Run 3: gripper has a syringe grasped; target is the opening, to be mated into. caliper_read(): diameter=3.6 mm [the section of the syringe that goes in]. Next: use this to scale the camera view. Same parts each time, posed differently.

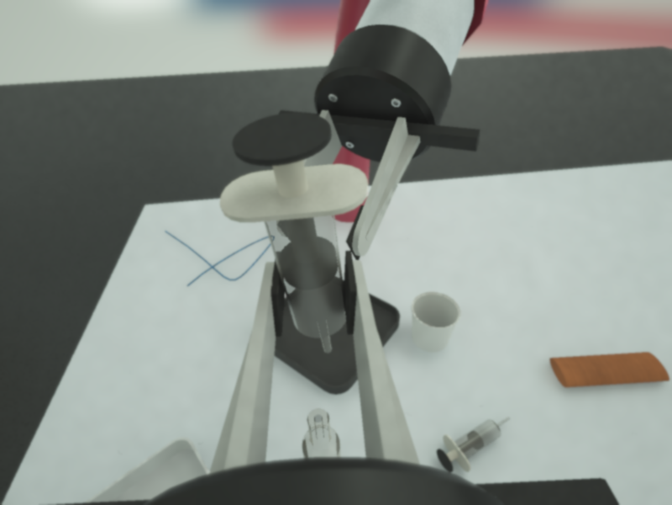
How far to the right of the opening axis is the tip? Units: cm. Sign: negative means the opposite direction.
+0.67
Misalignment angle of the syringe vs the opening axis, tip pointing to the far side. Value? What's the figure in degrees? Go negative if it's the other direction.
+3
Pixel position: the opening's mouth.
(318, 418)
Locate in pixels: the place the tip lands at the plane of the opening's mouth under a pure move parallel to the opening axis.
(332, 422)
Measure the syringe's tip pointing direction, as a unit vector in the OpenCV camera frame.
[0.10, 0.72, 0.68]

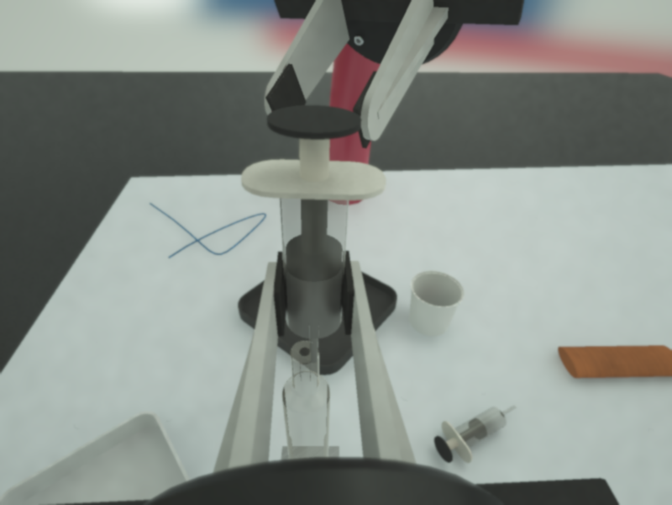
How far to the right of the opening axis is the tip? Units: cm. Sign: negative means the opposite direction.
+0.34
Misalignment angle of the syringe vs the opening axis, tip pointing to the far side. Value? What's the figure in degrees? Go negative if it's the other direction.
-3
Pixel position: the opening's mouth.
(304, 351)
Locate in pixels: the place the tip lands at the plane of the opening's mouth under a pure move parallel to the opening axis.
(313, 360)
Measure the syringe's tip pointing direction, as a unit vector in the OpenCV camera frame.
[-0.04, 0.82, 0.58]

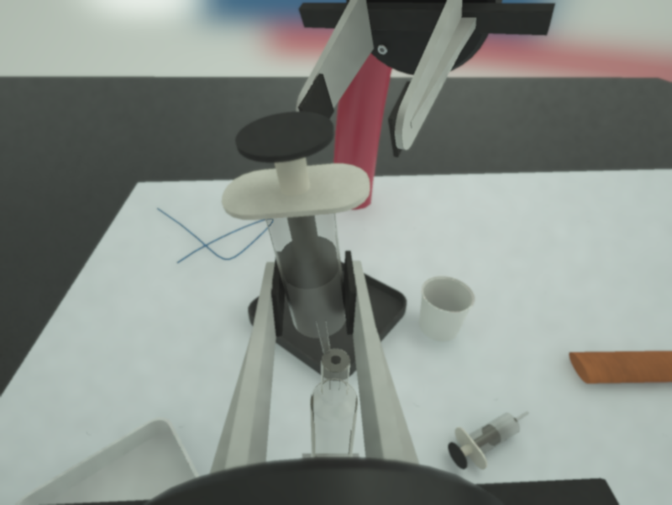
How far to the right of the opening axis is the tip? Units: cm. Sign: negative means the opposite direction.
-0.36
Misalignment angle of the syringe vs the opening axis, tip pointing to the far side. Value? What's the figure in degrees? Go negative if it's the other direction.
+5
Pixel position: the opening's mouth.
(335, 359)
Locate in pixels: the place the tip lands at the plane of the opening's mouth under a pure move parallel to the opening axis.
(326, 354)
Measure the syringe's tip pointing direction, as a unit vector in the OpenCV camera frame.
[0.09, 0.73, 0.67]

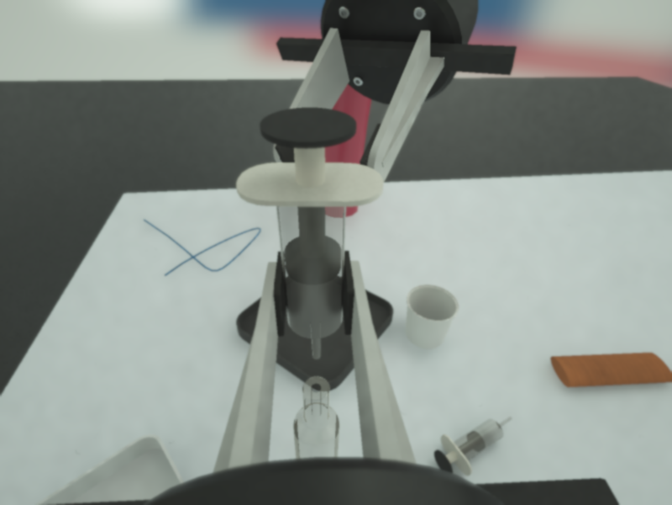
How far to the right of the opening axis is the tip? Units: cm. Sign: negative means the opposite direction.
+0.02
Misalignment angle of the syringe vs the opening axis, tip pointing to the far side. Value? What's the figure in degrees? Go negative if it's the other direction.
+1
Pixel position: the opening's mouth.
(316, 387)
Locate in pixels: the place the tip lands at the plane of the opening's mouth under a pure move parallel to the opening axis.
(316, 381)
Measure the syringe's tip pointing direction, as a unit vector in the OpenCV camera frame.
[-0.01, 0.78, 0.62]

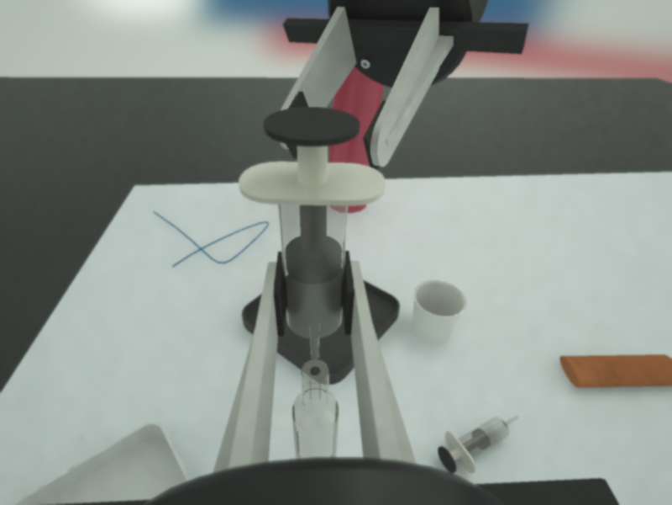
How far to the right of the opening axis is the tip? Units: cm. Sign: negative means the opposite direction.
0.00
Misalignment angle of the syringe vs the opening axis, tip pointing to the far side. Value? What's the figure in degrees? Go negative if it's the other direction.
0
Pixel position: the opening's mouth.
(315, 371)
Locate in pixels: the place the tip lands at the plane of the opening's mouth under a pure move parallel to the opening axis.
(315, 371)
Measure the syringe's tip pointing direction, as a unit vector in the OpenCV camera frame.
[-0.03, 0.79, 0.61]

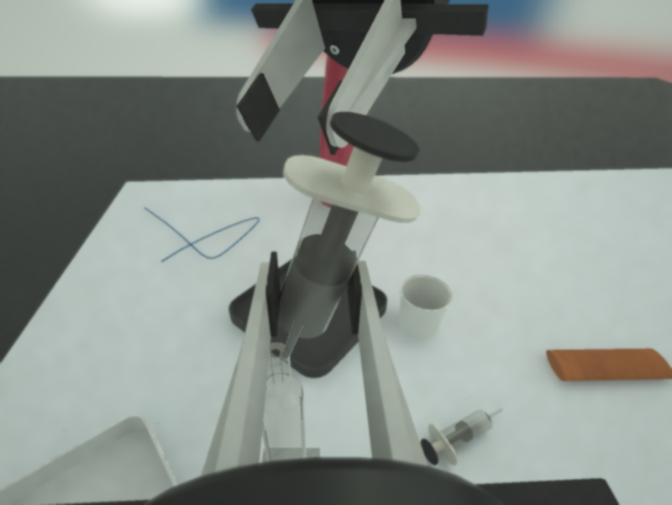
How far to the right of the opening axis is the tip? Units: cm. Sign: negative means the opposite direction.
+0.40
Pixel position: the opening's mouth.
(275, 353)
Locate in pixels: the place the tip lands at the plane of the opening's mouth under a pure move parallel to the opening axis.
(286, 363)
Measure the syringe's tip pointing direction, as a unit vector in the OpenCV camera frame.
[-0.32, 0.75, 0.57]

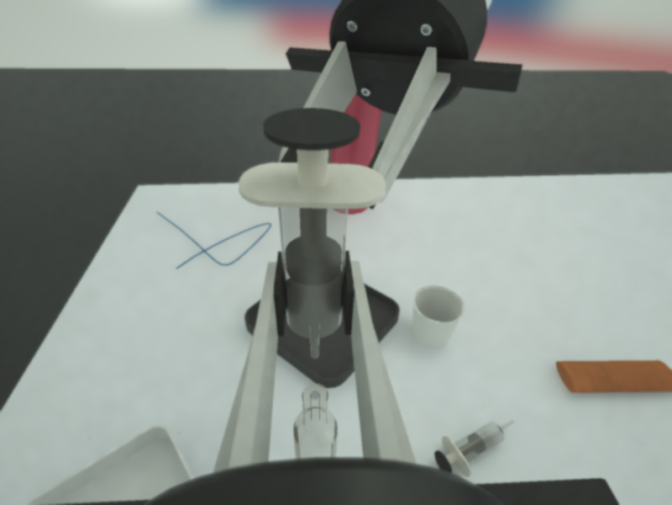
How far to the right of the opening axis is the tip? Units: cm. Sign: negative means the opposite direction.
+0.01
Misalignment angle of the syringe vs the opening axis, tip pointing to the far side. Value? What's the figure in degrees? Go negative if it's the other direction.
0
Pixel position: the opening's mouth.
(315, 395)
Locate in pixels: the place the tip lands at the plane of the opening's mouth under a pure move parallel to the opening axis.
(315, 389)
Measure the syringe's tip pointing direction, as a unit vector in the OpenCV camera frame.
[-0.03, 0.78, 0.63]

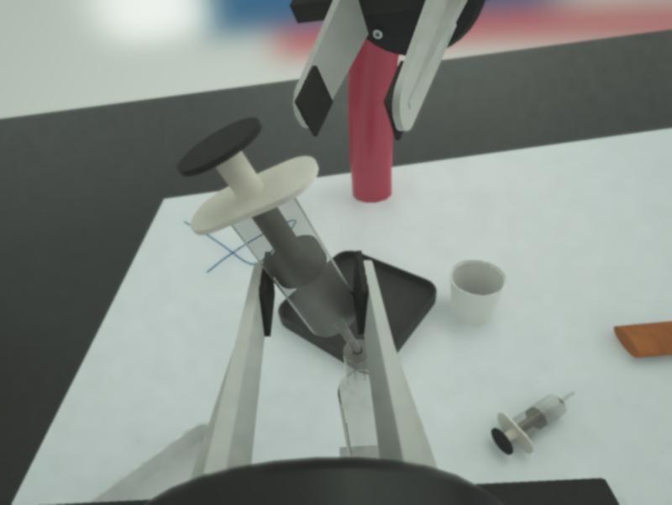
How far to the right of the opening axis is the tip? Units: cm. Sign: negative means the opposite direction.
+0.01
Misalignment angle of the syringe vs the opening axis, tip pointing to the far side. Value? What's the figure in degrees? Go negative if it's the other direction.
0
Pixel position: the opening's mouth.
(357, 350)
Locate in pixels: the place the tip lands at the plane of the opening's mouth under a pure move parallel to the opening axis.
(357, 353)
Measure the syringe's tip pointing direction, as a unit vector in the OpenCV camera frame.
[0.41, 0.70, 0.58]
